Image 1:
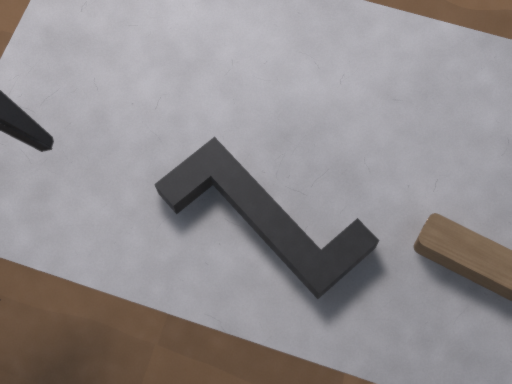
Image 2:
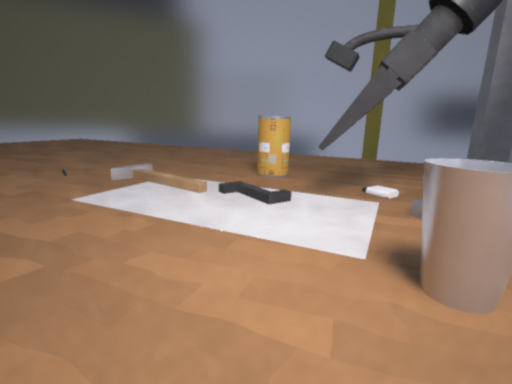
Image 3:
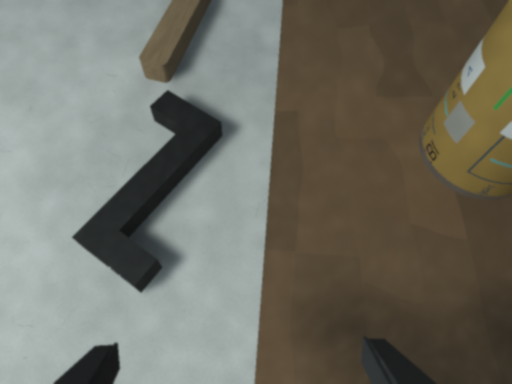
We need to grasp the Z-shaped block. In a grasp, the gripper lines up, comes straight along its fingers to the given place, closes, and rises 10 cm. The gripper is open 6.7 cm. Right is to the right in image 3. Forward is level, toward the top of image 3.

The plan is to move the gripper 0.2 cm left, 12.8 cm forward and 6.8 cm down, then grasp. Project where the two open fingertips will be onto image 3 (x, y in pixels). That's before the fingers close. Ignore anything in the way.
(185, 127) and (299, 127)

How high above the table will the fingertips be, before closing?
0.9 cm

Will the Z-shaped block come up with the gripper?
No.

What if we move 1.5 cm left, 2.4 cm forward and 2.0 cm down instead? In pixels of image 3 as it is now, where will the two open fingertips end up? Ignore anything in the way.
(102, 285) and (294, 281)

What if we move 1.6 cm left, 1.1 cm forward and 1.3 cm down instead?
(87, 321) and (298, 316)

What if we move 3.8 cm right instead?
(258, 355) and (494, 349)

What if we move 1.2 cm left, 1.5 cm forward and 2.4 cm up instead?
(49, 276) and (332, 271)

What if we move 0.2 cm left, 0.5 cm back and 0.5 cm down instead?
(113, 376) and (350, 370)

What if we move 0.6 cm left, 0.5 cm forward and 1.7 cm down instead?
(118, 341) and (325, 336)
